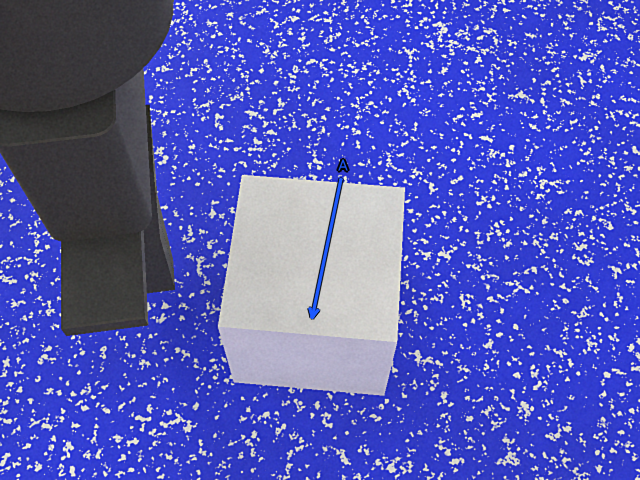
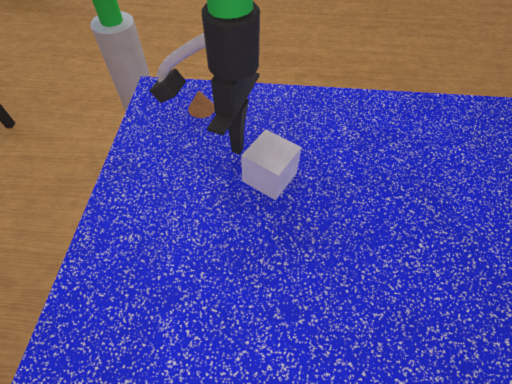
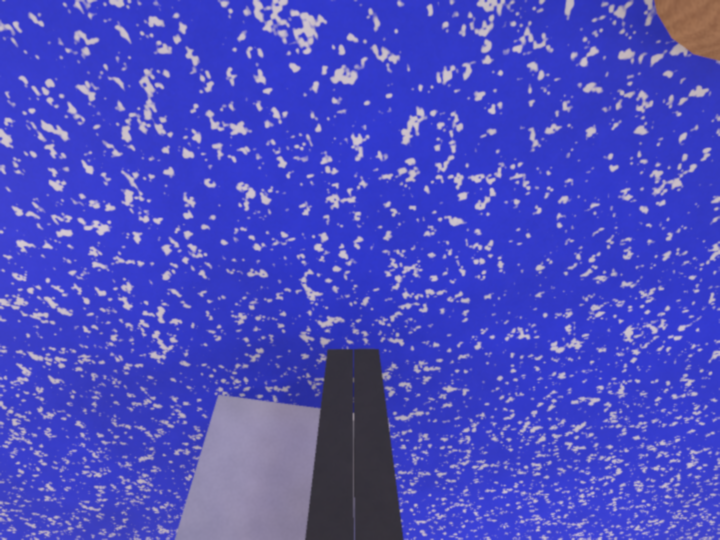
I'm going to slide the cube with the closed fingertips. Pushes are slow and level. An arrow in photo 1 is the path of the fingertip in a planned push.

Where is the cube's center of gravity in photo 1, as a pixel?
(315, 289)
